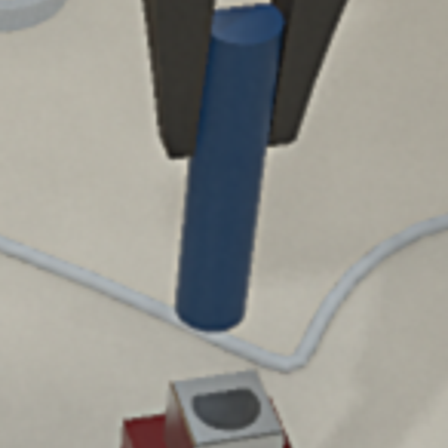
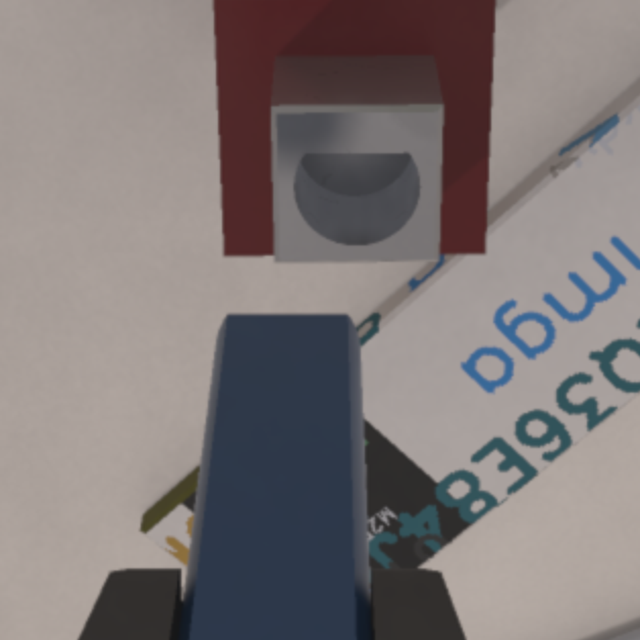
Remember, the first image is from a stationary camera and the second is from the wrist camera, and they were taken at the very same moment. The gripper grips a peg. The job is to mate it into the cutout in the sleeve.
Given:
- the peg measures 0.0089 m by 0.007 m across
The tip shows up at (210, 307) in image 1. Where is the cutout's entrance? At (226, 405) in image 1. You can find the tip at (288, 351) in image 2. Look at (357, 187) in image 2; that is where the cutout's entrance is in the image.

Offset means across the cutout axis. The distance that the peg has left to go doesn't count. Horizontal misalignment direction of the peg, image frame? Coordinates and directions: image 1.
left

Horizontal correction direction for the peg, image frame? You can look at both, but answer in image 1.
right
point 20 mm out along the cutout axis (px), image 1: (239, 295)

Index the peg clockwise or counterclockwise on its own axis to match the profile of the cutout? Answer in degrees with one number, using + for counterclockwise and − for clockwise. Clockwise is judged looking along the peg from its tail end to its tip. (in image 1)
0
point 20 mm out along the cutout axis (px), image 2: (362, 313)
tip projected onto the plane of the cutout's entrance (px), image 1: (197, 422)
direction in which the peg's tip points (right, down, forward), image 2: [0.00, -0.47, 0.88]
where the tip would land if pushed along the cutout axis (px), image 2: (294, 215)
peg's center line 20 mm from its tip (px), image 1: (223, 185)

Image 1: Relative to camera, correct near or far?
Far

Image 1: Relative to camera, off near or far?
Near
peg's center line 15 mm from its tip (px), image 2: (282, 484)
